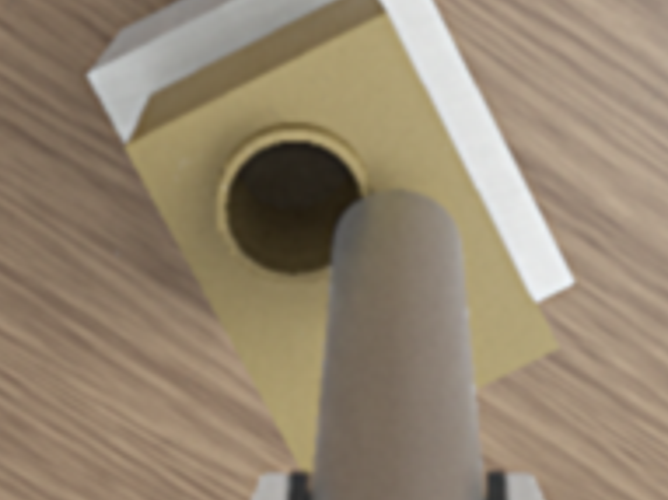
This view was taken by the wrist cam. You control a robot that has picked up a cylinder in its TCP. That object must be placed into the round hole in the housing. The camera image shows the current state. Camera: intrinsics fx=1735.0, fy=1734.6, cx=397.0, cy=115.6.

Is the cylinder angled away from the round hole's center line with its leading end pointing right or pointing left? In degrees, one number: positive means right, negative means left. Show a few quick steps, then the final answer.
Leading end at (397, 249)
50 mm back along its center line: (397, 429)
If it were straight, that would be at (429, 363)
The difference has a component of 31.2 px left
At about 9.44 px/mm, that's 31.2 / 9.44 = 3.3 mm
Its tail end leans asin(3.3 / 50) = 4° that way, so its leading end points right
Answer: 4
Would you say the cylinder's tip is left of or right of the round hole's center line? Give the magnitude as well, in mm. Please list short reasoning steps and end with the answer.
Leading end at (397, 249), round hole at (294, 207)
Gap along the axis ≈ 1.5 mm
Pushed straight in, it lands at (396, 246)
Its miss has a component of 101.9 px right
Scale that way ≈ 7.46 px/mm
Offset = 101.9 / 7.46 = 13.7 mm
Answer: 13.7 mm right
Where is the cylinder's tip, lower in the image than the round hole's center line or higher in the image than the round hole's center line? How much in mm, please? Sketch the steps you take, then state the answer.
Leading end at (397, 249), round hole at (294, 207)
Gap along the axis ≈ 1.5 mm
Pushed straight in, it lands at (396, 246)
Its miss has a component of 40.6 px down in the image
Scale that way ≈ 7.28 px/mm
Offset = 40.6 / 7.28 = 5.6 mm
Answer: 5.6 mm lower
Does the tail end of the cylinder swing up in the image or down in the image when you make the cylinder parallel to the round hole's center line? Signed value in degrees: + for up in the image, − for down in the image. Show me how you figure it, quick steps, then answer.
Leading end at (397, 249)
50 mm back along its center line: (397, 429)
If it were straight, that would be at (429, 363)
The difference has a component of 66.9 px down in the image
At about 9.08 px/mm, that's 66.9 / 9.08 = 7.4 mm
Its tail end leans asin(7.4 / 50) = 9° that way, so its leading end points up in the image
Answer: 9
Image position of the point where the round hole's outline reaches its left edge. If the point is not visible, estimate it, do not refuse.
(224, 208)
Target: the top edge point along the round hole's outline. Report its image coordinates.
(293, 139)
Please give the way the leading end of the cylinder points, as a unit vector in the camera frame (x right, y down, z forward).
[0.00, -0.31, 0.95]
